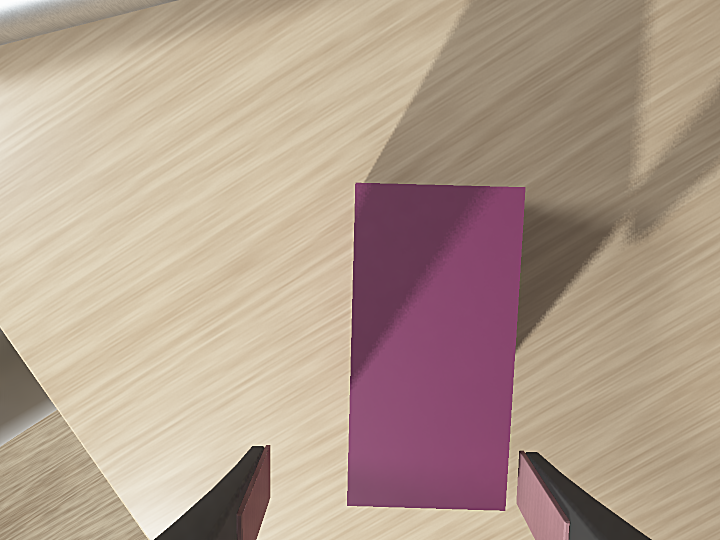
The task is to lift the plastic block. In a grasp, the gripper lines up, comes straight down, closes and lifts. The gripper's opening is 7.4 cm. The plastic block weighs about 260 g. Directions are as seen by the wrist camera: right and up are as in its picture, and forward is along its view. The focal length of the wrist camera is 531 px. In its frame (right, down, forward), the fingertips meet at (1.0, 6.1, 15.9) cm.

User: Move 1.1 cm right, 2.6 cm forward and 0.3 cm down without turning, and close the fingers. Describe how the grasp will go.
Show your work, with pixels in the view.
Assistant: Open fingertips: (315, 450) and (527, 454)
Their height above the table: 3.6 cm
Way in: clear.
The fingers overlap it by 3.3 cm from their tips.
Width at the pads: 4.4 cm
Once gripped, the pads press on it head-on.
Weight: about 260 g
Center of mass: (420, 325), 4.4 cm horizontally from the middle of where it's gripped
The pads can hold that.
Answer: It's held firmly, and lifts cleanly.
